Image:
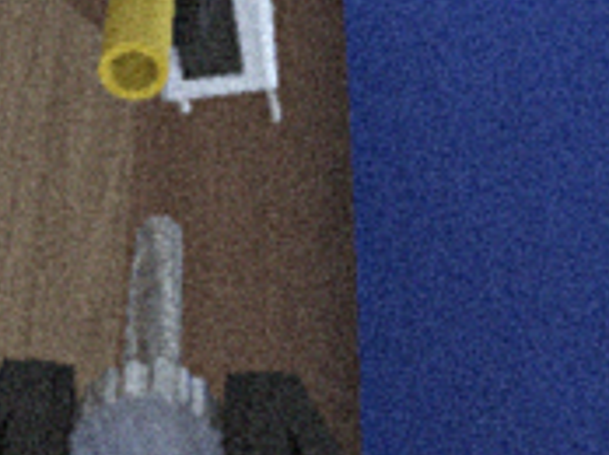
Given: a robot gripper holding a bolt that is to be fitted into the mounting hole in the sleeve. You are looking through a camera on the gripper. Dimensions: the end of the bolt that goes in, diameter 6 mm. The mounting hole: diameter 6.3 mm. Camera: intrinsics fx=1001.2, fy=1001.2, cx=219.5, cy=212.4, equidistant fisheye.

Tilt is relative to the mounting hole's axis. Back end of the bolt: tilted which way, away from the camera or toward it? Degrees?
Toward the camera, 18°

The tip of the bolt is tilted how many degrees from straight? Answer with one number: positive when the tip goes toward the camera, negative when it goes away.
-18°

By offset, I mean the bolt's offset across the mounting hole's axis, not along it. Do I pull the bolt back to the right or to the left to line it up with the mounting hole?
left

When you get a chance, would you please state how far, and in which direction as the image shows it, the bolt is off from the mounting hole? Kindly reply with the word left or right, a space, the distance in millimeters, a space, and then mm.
right 4.7 mm

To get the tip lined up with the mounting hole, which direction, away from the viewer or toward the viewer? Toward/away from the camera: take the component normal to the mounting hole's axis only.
toward

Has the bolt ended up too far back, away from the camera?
Yes

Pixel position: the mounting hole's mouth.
(133,71)

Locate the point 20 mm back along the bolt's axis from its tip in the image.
(154,319)

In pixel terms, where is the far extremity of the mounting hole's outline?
(132,91)

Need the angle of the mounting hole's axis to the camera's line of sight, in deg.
36

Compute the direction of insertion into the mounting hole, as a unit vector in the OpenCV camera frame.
[-0.01, -0.70, 0.72]

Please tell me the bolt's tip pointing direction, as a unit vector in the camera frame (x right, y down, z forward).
[-0.03, -0.44, 0.90]

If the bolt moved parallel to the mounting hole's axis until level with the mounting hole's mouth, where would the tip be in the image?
(162,168)

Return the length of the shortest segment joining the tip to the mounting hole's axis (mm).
16.8
